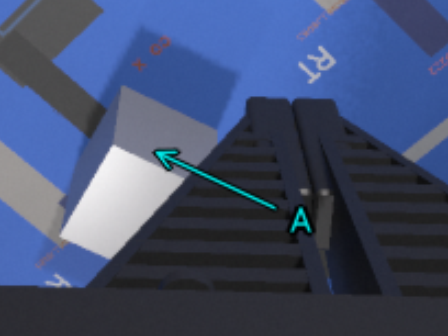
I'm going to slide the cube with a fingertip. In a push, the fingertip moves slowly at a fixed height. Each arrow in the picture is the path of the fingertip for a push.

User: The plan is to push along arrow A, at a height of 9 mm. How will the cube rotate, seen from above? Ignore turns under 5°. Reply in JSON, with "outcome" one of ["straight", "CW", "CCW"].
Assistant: {"outcome": "CCW"}
